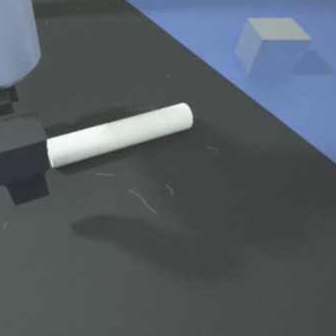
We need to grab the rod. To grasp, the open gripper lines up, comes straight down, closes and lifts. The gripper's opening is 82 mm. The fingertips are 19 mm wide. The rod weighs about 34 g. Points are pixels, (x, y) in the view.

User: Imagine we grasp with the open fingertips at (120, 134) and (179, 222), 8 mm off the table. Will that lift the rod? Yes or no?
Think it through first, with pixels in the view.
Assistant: Way in: a finger hits the rod at (109, 126).
Answer: No
